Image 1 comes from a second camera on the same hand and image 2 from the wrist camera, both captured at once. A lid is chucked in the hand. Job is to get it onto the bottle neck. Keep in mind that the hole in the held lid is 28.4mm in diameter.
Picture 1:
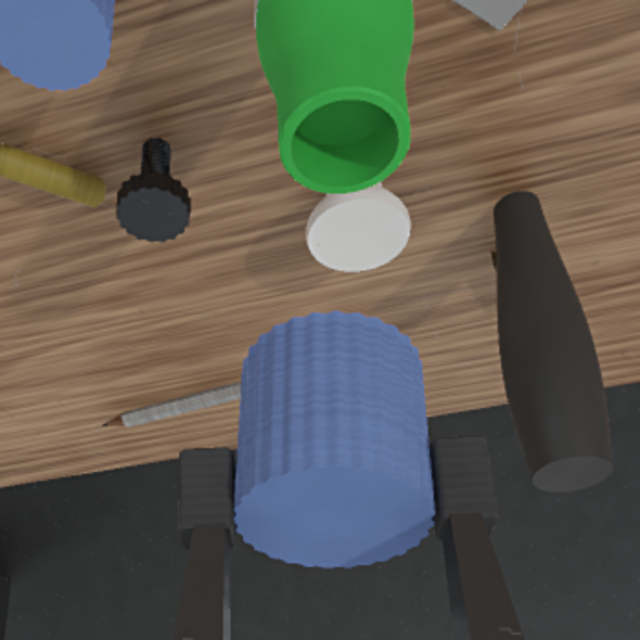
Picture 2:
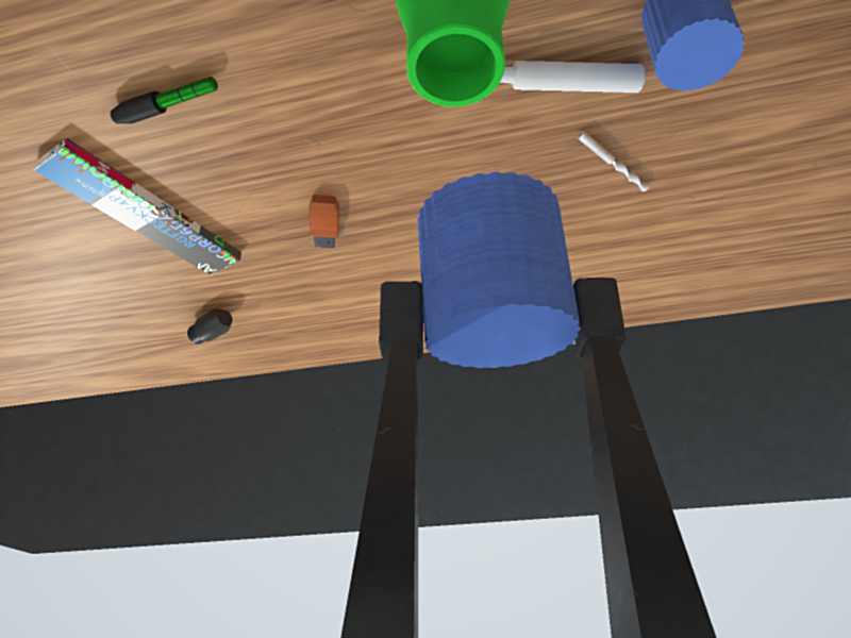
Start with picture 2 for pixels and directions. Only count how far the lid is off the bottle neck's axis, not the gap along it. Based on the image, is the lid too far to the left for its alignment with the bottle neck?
No
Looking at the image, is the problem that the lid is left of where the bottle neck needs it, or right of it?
It's right of it.
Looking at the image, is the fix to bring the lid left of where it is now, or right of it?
The fix is to bring it left.
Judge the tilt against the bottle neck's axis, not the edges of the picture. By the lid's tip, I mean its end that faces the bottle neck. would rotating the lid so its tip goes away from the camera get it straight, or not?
yes
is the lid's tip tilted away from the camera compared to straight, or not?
no
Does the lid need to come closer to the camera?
No.
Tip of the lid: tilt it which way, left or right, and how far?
2.4° to the right
